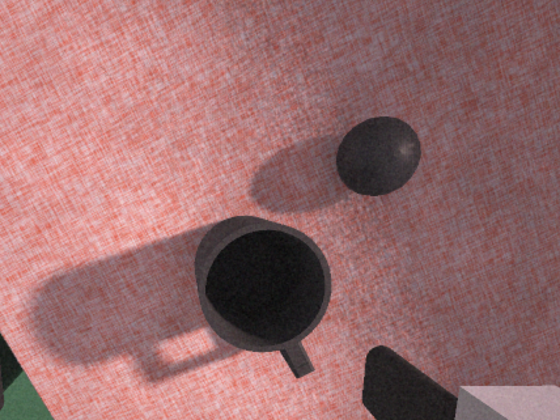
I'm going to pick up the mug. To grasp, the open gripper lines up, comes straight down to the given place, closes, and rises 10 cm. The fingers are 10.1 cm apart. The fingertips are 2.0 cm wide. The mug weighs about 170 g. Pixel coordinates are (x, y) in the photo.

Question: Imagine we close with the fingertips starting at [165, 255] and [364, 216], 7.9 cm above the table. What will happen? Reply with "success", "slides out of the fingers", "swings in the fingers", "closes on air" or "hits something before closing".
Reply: closes on air
